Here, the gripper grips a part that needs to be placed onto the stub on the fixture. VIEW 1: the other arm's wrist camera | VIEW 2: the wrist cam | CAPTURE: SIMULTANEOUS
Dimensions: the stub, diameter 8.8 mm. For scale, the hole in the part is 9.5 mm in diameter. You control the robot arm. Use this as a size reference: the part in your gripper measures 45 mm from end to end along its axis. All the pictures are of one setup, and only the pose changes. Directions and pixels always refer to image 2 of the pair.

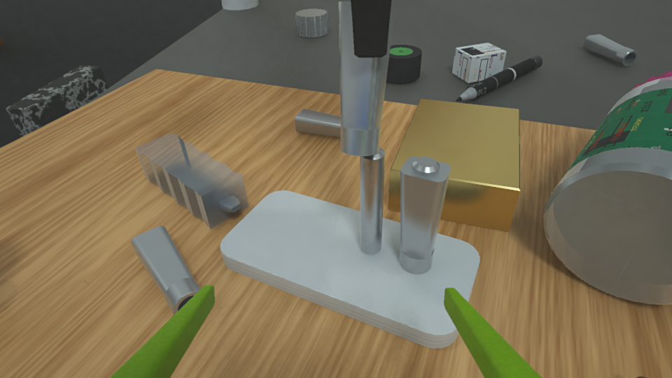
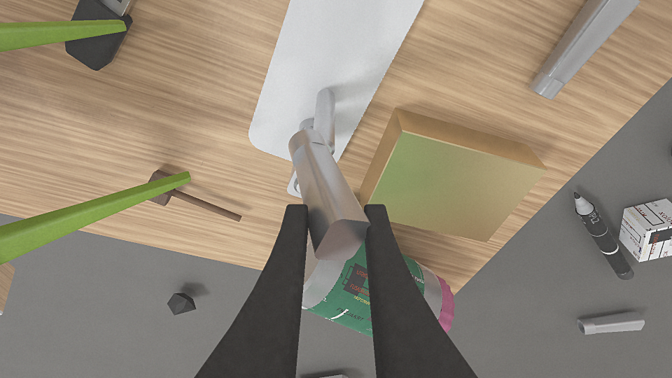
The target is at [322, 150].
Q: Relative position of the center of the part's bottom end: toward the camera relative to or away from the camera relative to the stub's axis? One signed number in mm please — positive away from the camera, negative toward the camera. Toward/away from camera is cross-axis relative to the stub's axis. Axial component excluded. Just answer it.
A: -3.9
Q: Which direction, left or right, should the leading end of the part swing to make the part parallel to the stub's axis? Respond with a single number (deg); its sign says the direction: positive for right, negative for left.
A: 16

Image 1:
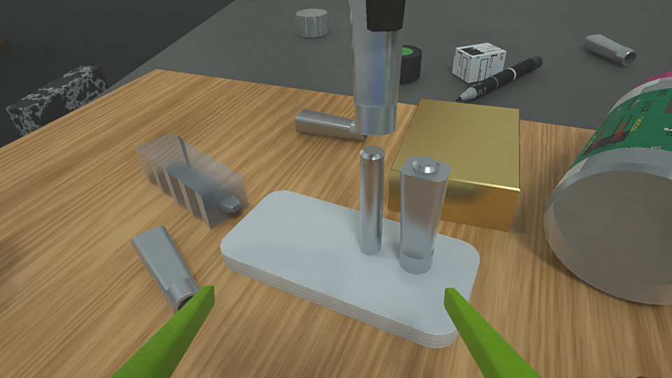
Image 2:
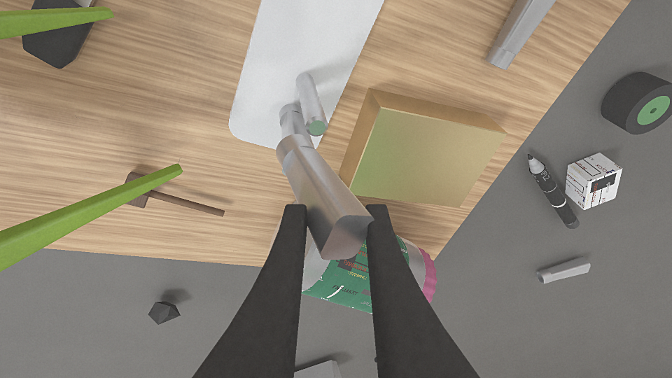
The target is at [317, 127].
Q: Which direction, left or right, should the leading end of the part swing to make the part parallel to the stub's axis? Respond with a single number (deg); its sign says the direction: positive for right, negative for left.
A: 13

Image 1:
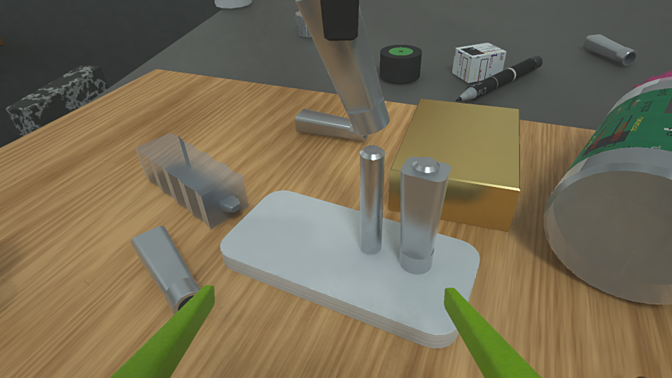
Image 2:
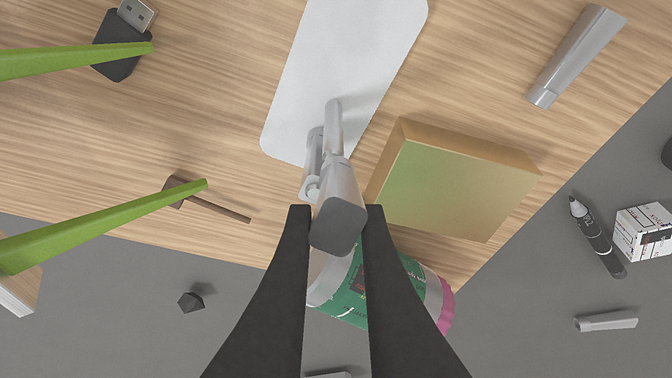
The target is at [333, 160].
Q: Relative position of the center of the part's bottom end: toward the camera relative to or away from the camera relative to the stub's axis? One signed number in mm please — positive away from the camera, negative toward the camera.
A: -0.3
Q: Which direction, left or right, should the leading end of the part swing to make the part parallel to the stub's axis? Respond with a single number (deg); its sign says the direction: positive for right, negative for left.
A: 0

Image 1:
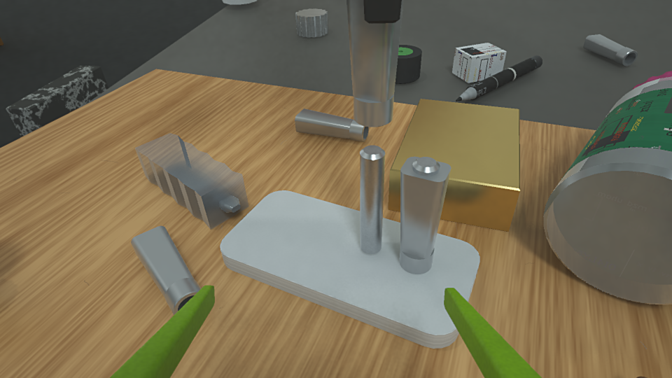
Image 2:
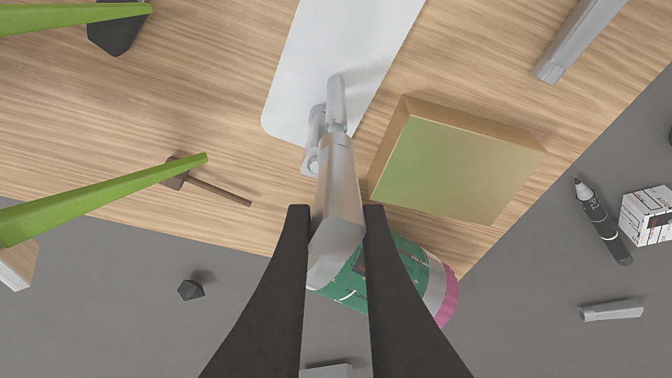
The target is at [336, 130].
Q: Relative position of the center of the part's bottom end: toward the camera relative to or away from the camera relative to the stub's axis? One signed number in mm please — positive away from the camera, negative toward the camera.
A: 0.0
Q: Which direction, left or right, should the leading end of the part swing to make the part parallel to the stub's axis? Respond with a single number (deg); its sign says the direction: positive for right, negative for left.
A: 0

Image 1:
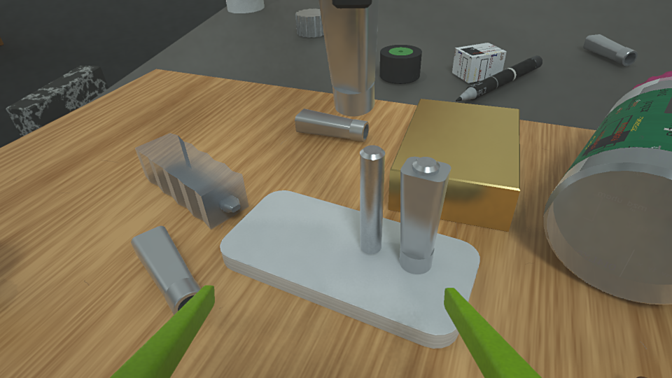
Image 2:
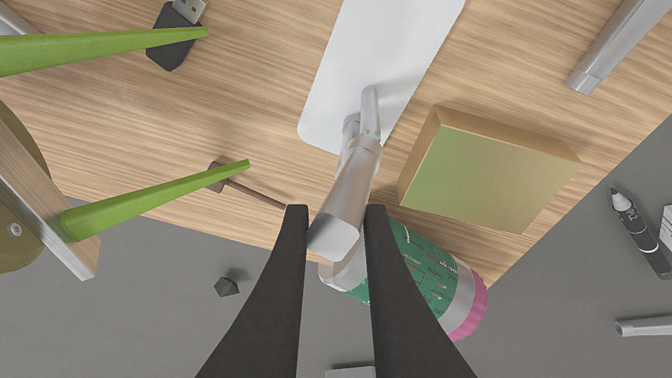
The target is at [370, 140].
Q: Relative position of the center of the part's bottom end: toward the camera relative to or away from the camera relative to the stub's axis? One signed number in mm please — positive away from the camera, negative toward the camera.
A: -6.1
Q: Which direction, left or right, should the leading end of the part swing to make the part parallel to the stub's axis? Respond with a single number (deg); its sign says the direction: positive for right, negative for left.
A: -11

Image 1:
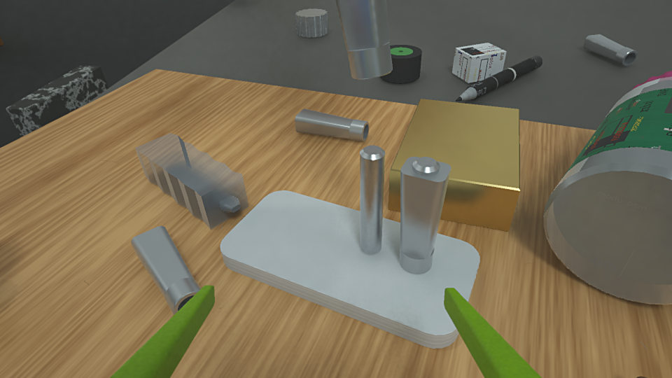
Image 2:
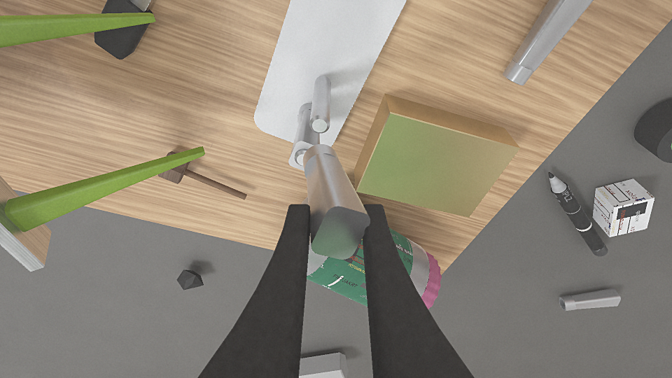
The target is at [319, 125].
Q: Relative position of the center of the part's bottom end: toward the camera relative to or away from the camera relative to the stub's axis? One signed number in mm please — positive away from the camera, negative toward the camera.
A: -0.6
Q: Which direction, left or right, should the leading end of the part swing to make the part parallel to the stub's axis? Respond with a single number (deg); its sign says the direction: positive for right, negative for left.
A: 8
